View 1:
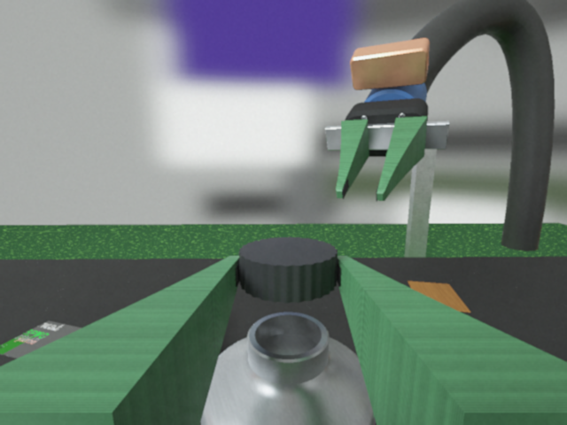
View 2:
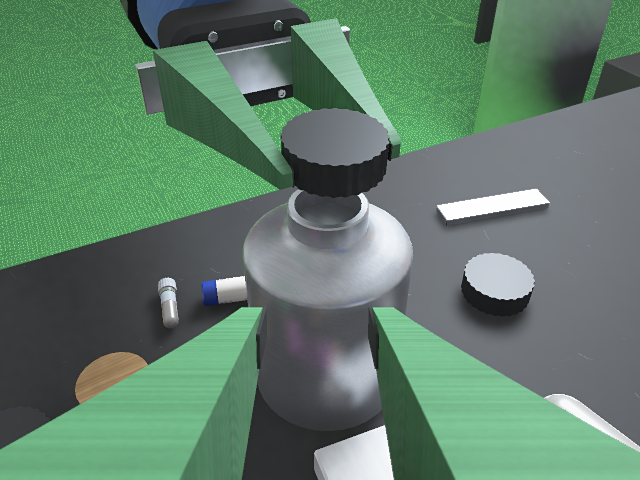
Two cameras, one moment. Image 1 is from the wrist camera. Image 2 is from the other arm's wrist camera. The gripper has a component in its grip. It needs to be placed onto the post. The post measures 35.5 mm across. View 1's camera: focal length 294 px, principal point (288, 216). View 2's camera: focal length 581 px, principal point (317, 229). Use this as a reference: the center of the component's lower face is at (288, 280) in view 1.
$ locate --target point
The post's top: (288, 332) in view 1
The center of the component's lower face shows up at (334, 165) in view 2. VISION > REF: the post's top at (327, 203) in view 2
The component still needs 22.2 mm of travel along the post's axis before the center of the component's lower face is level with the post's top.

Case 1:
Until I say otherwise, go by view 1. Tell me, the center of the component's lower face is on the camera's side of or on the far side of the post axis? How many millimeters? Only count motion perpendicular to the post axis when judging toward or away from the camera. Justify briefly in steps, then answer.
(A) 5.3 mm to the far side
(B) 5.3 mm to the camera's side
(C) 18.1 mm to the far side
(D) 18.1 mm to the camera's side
View 1: bottom at (288, 280), post at (288, 332)
View 2: bottom at (334, 165), post at (327, 203)
Let g be the gap along the axis, d the offset away from view 1's camera, and s the offset to the right in view 1
s ≈ 0.0 mm
In view 1 it looks 21.3 mm out along the axis: 0.83 g + 0.56 d = 21.3
In view 2 it looks 15.1 mm out along the axis: 0.81 g - 0.53 d - 0.27 s = 15.1
Solving: g = 22.1 mm, d = 5.3 mm
Final answer: A
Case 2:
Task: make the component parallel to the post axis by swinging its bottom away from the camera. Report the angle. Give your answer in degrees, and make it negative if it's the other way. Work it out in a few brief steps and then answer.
Bottom at (288, 280)
10 mm back along its center line: (288, 258)
If it were straight, that would be at (288, 259)
The difference has a component of 0.3 px away from the camera
At about 0.82 px/mm, that's 0.3 / 0.82 = 0.4 mm
Its upper end leans asin(0.4 / 10) = 2° that way, so its bottom points towards the camera
Final answer: +2
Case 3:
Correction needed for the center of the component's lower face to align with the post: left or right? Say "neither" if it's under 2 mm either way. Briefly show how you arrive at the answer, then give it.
Bottom at (288, 280), post at (288, 332)
Gap along the axis ≈ 22.2 mm
Pushed straight on, it lands at (288, 326)
Its miss has a component of 0.1 px right
Scale that way ≈ 2.24 px/mm
Offset = 0.1 / 2.24 = 0.0 mm
Final answer: neither
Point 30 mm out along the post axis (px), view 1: (288, 268)
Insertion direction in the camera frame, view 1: [0.00, 0.98, 0.21]
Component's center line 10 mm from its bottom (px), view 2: (334, 144)
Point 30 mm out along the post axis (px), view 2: (328, 142)
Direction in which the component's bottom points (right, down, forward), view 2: [-0.01, 0.76, 0.65]
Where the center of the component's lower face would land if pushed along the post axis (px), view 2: (333, 210)
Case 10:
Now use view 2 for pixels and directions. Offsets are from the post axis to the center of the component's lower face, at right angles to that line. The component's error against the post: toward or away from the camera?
Toward
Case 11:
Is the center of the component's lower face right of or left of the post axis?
Right
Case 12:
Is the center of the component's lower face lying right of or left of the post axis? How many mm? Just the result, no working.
2.3 mm right
